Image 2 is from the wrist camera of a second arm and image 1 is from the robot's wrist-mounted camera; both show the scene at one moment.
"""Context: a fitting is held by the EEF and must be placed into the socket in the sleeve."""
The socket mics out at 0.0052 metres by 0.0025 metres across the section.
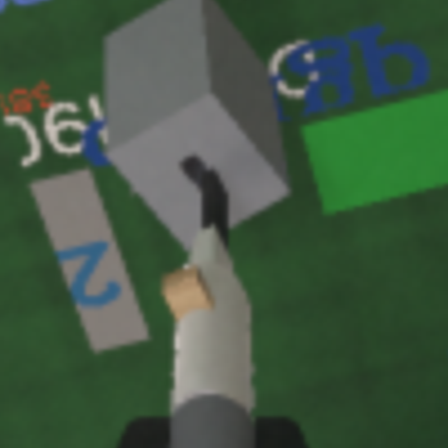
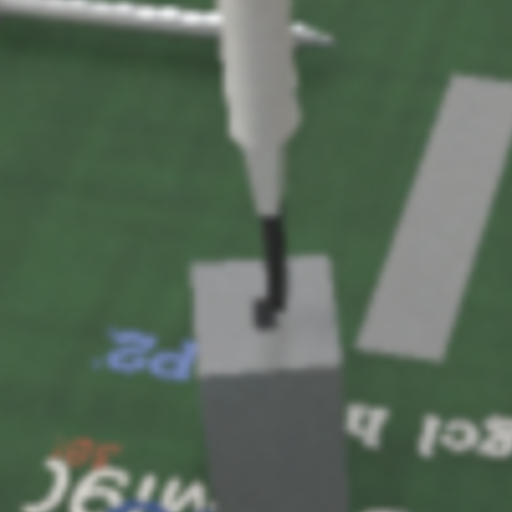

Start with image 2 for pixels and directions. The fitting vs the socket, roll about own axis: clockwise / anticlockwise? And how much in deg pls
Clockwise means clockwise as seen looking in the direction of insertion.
Unclear from this view: somewhere between 35° clockwise and 3° clockwise. I'd look again from closer, or from another side.

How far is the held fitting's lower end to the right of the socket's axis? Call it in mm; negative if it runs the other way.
1.6

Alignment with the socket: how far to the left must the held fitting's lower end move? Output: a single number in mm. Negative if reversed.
1.6

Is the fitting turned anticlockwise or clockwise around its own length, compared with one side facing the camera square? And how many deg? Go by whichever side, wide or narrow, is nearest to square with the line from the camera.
Unclear from this view: probably between 27° clockwise and 15° anticlockwise. A closer look or another angle would help.

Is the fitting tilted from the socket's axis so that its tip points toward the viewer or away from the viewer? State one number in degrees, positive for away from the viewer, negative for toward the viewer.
-7

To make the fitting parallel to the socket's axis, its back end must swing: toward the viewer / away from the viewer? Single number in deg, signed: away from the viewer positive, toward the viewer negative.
-7

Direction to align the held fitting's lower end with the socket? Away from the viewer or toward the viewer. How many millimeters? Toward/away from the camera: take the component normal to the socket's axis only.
away, 0.8 mm

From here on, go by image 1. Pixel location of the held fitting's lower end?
(215, 184)

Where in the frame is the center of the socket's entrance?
(199, 173)

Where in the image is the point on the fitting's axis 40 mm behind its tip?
(213, 421)

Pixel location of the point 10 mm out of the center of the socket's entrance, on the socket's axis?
(204, 228)

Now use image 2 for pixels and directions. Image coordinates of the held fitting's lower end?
(279, 301)

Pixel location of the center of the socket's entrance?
(265, 313)

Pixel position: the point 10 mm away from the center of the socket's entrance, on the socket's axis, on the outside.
(259, 243)

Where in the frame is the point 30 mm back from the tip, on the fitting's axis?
(258, 52)

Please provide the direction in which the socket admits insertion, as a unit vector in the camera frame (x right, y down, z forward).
[-0.07, 0.70, 0.71]

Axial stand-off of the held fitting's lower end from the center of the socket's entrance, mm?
2.4 mm

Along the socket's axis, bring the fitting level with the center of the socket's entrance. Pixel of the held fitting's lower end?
(280, 317)

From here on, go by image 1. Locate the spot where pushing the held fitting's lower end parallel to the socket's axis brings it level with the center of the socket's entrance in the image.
(214, 172)
